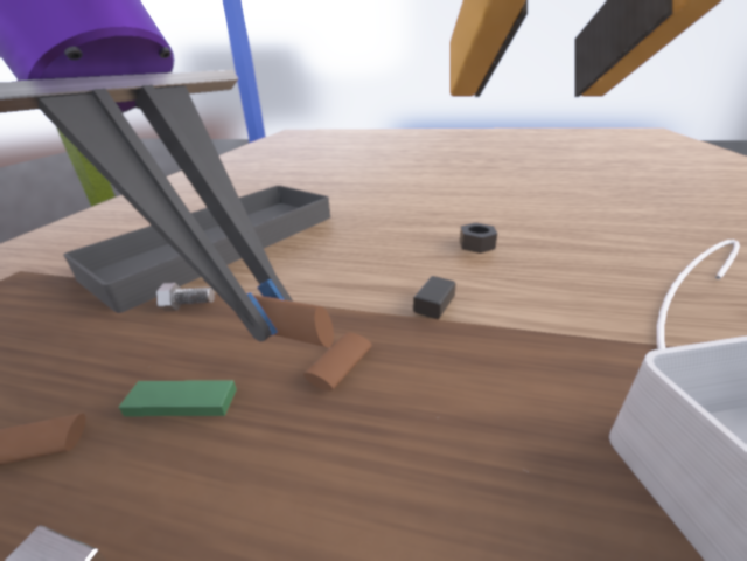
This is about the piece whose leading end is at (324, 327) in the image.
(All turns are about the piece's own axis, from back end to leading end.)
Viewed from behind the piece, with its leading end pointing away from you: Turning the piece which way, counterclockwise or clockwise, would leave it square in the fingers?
Counterclockwise
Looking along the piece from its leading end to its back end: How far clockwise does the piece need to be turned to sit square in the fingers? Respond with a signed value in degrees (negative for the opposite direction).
5
